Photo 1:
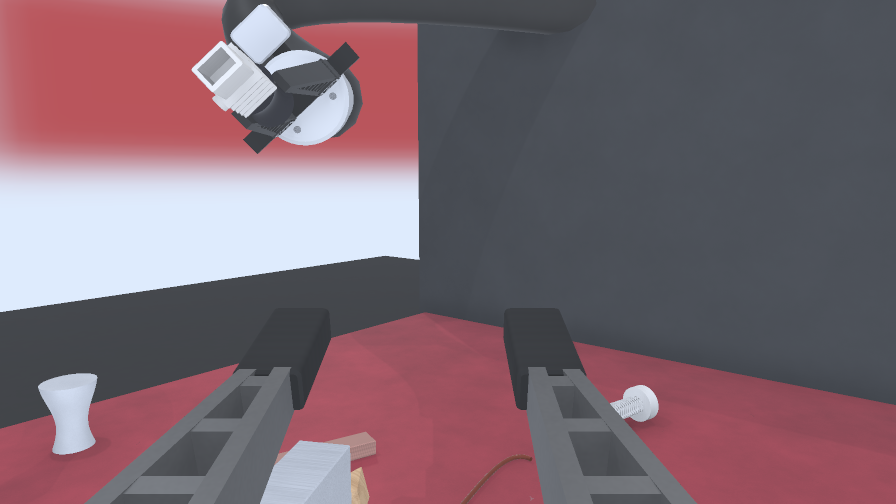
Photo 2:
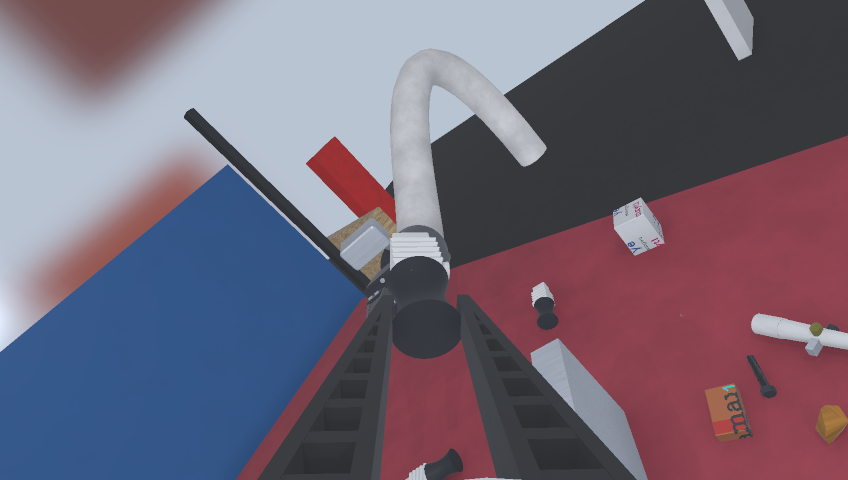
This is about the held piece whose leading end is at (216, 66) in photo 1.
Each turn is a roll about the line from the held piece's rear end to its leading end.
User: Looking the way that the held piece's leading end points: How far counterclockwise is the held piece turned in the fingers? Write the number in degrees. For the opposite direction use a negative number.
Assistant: -1.7
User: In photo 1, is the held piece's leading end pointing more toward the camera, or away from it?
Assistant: toward
